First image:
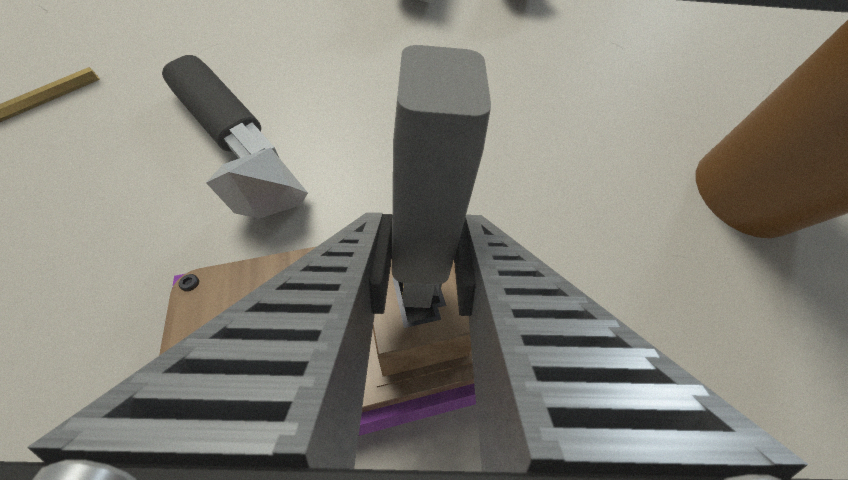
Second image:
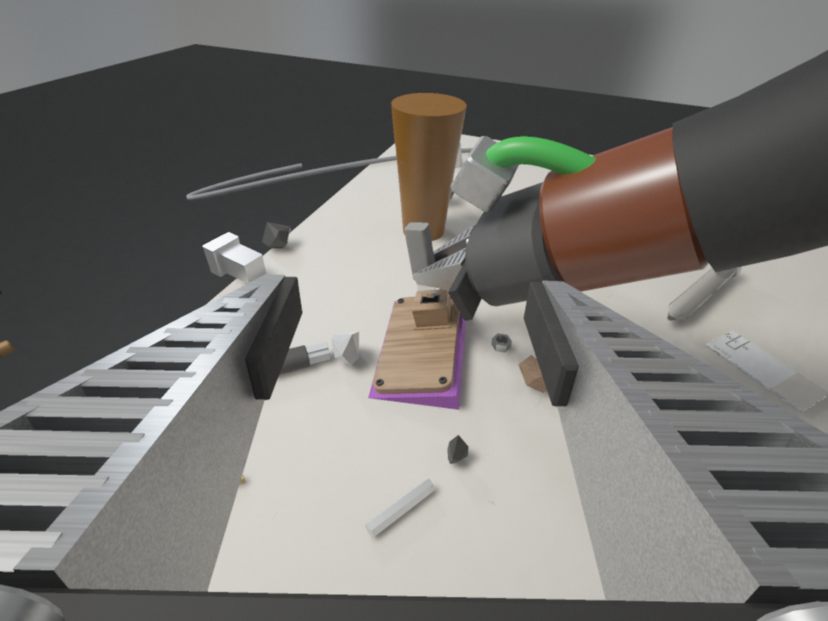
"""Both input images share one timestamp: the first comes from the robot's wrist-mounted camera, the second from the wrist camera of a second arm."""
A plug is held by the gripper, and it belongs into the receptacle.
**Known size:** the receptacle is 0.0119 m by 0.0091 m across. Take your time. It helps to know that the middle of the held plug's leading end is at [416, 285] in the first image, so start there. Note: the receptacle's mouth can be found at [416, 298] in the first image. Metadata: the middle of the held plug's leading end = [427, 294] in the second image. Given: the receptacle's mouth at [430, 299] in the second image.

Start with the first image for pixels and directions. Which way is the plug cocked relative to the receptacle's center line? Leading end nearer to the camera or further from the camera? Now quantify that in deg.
2° further
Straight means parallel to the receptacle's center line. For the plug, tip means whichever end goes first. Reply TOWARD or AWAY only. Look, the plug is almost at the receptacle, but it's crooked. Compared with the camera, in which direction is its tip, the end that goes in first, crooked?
AWAY
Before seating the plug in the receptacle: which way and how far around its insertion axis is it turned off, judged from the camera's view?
clockwise 15°
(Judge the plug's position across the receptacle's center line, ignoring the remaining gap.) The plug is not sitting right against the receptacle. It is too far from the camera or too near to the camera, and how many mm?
Too far from the camera, by 1 mm.
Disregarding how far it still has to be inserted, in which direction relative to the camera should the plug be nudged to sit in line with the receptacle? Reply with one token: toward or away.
toward
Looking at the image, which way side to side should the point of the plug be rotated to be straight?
Right
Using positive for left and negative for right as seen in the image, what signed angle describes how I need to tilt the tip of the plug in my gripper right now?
-4°
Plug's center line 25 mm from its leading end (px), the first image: [424, 224]
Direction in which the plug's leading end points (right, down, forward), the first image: [-0.08, 0.57, 0.82]
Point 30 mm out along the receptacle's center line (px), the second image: [422, 265]
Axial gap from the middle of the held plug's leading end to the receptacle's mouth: 0.4 cm
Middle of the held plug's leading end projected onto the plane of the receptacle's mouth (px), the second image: [428, 298]
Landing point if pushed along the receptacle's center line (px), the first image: [416, 294]
